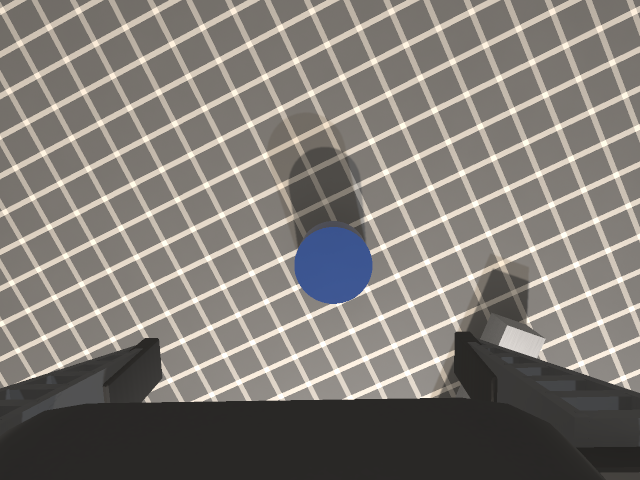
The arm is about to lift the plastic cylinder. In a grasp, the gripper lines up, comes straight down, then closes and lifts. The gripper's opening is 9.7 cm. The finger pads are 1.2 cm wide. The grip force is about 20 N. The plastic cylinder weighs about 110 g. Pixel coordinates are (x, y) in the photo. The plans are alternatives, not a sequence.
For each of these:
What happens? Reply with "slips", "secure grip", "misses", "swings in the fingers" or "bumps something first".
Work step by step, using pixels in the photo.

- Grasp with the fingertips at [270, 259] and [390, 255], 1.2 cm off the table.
Way in: clear.
The fingers overlap it by 3.4 cm from their tips.
Width at the pads: 5.5 cm
Once gripped, the pads press on it head-on.
Weight: about 110 g
Center of mass: [333, 259], 0.1 cm horizontally from the middle of where it's gripped
The pads can hold that.
Answer: secure grip

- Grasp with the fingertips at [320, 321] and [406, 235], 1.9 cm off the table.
Way in: clear.
The fingers overlap it by 2.7 cm from their tips.
They meet a corner or a slope.
That's too steep for friction to hold.
Answer: slips

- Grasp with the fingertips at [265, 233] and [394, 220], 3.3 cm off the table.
Way in: clear.
The fingers overlap it by 1.3 cm from their tips.
They meet a corner or a slope.
That's too steep for friction to hold.
Answer: slips

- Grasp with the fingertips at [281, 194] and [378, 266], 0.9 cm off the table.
Way in: clear.
The fingers overlap it by 3.7 cm from their tips.
Width at the pads: 5.2 cm
Once gripped, the pads press on it about 10° from head-on.
Weight: about 110 g
Center of mass: [333, 259], 1.6 cm horizontally from the middle of where it's gripped
The pads can hold that.
Answer: secure grip

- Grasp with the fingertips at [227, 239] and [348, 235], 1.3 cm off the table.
Way in: a finger hits the plastic cylinder at [357, 250].
Answer: bumps something first
